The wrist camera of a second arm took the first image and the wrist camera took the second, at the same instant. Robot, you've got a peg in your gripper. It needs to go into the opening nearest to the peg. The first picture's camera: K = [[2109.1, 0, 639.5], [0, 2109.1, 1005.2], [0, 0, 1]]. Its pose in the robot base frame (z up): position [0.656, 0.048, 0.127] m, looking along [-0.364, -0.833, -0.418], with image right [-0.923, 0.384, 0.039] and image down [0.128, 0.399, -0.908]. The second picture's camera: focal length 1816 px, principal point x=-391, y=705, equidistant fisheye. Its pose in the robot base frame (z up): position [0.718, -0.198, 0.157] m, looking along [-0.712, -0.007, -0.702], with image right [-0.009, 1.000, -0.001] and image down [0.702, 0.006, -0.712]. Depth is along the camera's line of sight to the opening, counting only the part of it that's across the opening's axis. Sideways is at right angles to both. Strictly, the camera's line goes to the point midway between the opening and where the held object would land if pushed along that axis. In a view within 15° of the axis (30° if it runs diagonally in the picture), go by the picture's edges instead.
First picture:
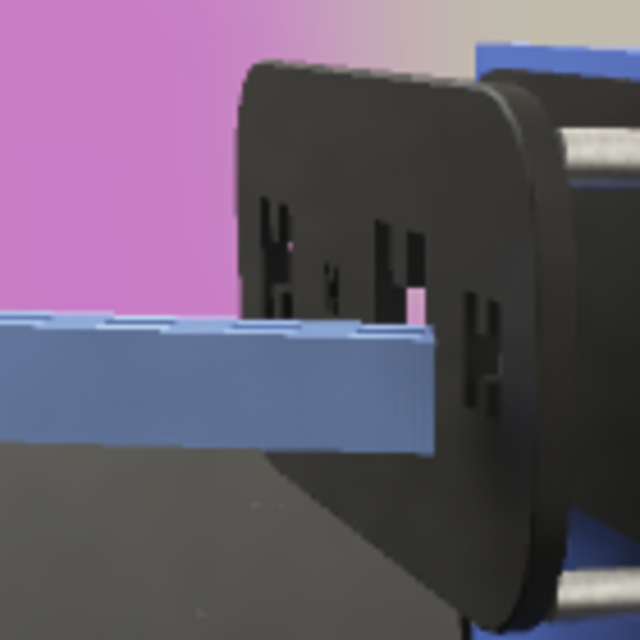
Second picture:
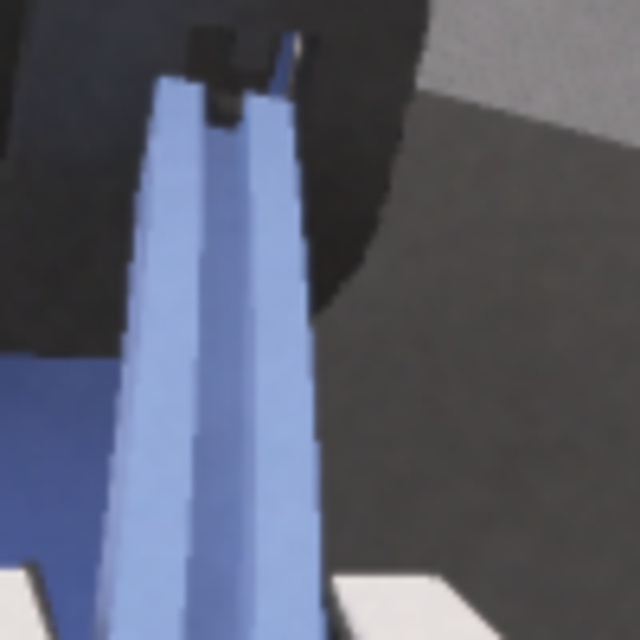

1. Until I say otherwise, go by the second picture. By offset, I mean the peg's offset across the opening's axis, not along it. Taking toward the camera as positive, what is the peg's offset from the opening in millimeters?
-0.7 mm
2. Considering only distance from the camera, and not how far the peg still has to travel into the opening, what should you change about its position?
Move it closer to the camera
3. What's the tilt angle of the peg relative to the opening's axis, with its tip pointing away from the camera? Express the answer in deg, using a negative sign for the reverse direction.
10
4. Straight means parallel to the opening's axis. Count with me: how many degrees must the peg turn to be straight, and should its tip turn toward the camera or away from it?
10 degrees, toward the camera.
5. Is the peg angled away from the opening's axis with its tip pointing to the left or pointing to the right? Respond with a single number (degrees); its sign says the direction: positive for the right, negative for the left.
12
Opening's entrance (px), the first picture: x=482, y=356
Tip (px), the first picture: x=433, y=389
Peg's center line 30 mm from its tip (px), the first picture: x=113, y=378
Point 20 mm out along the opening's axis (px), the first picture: x=274, y=360
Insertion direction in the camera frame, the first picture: [0.92, -0.13, 0.36]
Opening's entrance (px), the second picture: x=244, y=91
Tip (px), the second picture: x=213, y=148
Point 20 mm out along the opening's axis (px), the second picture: x=321, y=214
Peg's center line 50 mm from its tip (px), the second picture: x=205, y=523
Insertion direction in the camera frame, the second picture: [0.01, -0.70, 0.71]
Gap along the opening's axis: 3.9 mm
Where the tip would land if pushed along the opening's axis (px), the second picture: x=200, y=126
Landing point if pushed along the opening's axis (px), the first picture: x=471, y=388
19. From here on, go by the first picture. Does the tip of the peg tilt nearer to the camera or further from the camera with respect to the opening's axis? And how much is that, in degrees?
Nearer, 15 degrees
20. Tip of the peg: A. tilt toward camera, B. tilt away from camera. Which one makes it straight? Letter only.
B
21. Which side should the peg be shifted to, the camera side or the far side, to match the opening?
The camera side, 3.6 mm.
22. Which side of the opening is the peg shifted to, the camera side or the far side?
The far side, 3.6 mm.
